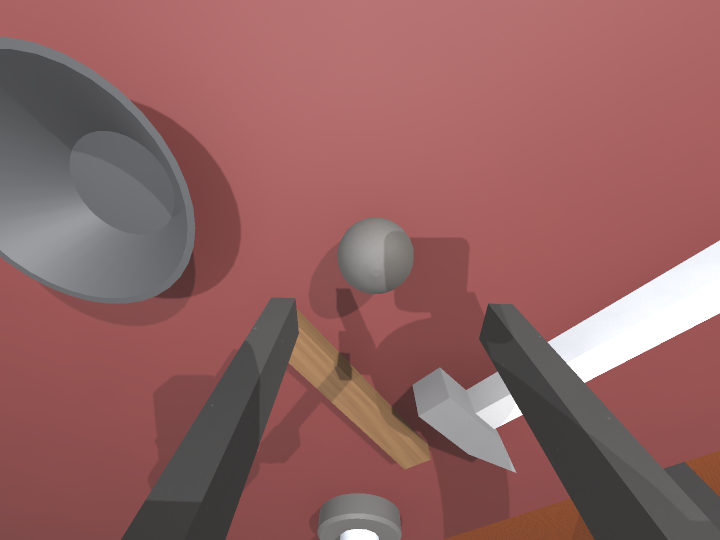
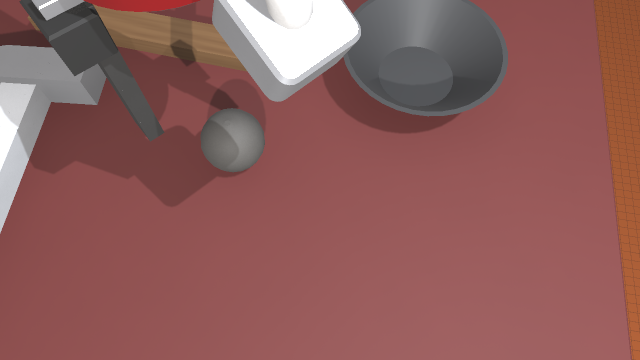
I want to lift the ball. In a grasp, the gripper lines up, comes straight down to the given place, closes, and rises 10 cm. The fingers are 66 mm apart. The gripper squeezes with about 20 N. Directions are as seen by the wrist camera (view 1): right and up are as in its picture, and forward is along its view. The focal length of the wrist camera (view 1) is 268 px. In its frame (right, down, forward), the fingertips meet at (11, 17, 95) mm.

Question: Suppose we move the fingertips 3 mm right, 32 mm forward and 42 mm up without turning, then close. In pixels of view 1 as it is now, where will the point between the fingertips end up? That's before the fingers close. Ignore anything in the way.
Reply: (387, 218)

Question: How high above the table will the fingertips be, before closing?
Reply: 30 mm

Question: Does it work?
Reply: No.

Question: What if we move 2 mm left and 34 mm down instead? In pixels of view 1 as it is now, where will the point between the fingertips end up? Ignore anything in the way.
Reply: (385, 414)

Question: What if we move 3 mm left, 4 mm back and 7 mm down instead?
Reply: (383, 339)
